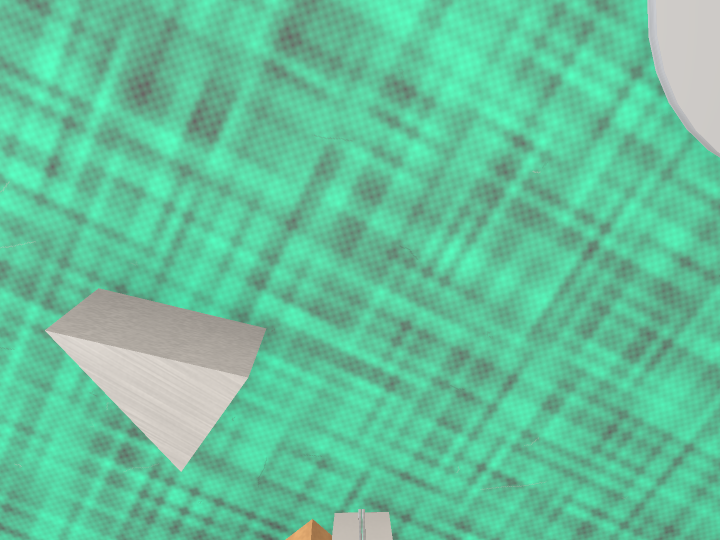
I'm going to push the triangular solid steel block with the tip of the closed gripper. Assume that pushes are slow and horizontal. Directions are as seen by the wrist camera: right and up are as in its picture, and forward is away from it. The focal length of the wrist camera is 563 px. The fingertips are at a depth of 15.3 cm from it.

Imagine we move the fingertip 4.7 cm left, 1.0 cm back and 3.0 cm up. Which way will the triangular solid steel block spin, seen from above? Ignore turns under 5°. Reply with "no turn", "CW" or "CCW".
CW
